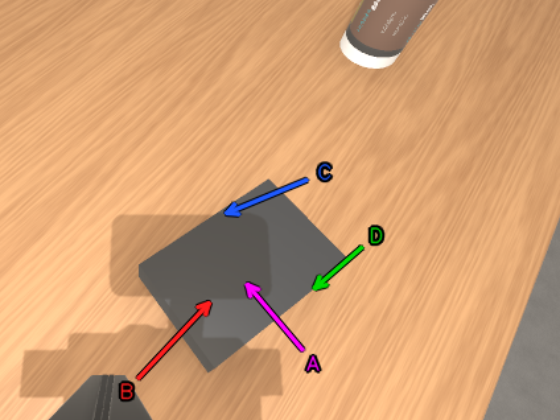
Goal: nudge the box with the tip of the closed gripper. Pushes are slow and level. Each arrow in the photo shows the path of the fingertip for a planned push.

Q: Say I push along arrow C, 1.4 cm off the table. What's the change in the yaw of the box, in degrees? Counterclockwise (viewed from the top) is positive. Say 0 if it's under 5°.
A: 26
